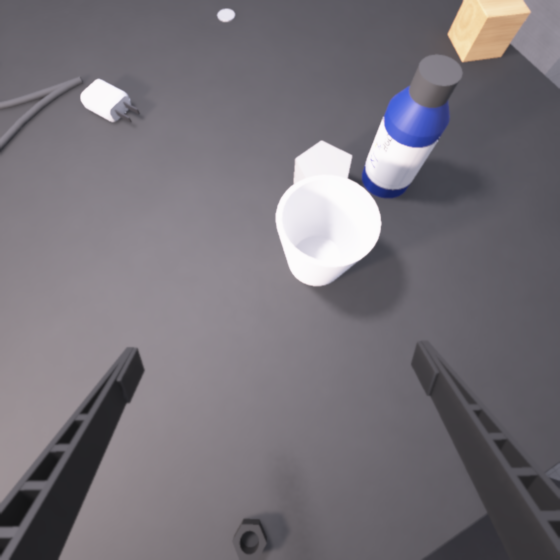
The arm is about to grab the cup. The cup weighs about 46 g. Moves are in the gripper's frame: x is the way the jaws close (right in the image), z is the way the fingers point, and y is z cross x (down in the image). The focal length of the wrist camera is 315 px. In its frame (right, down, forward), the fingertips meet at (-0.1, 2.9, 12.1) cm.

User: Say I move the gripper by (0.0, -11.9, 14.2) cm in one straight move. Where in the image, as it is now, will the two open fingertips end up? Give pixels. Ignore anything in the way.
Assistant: (181, 27) and (361, 26)

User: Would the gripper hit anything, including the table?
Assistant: No.

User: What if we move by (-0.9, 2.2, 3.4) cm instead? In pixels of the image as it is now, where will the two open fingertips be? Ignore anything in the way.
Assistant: (158, 341) and (361, 337)

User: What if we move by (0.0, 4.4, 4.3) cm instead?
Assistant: (186, 361) and (368, 357)

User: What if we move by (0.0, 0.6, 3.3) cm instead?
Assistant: (170, 318) and (385, 314)

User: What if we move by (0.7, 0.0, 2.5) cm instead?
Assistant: (178, 317) and (408, 312)
